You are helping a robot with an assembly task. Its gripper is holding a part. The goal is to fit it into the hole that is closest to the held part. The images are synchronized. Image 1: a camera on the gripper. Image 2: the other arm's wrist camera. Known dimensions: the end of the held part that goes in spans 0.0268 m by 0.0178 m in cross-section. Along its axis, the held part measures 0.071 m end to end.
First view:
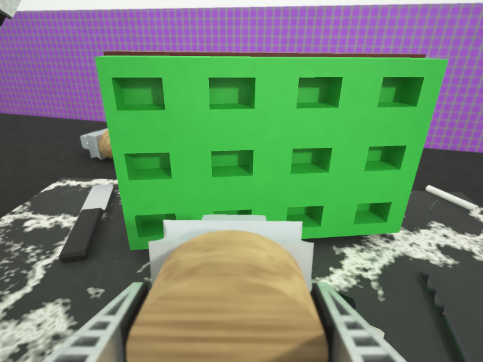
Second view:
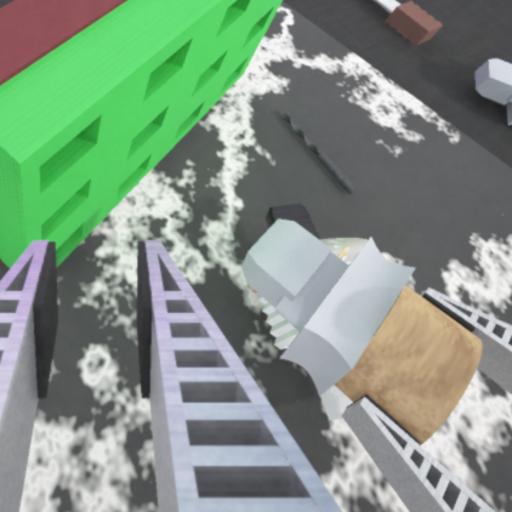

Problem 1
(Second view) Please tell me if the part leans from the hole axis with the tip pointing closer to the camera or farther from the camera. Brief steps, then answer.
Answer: If it were straight, the part would be seen about 95° from end-on
It's seen about 82° from end-on
Its back end leans 95 - 82 = 13° closer to the camera, so its tip points farther from the camera
Answer: Farther
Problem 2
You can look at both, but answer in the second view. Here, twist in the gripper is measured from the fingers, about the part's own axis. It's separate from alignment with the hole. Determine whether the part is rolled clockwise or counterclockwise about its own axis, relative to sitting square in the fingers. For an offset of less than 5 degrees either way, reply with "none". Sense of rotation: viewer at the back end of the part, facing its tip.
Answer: none
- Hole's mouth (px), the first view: [232, 163]
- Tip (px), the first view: [234, 229]
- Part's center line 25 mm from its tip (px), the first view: [233, 256]
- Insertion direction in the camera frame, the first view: [-0.12, -0.42, 0.90]
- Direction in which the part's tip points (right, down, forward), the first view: [0.00, -0.25, 0.97]
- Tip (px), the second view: [259, 243]
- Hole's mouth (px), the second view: [147, 132]
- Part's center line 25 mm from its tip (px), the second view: [314, 287]
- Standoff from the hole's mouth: 66.5 mm
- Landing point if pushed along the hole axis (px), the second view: [138, 146]
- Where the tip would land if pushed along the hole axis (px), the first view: [224, 172]
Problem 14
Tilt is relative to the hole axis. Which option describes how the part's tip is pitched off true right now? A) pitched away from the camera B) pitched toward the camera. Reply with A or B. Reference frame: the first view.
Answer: A
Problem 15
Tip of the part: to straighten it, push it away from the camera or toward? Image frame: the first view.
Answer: Toward
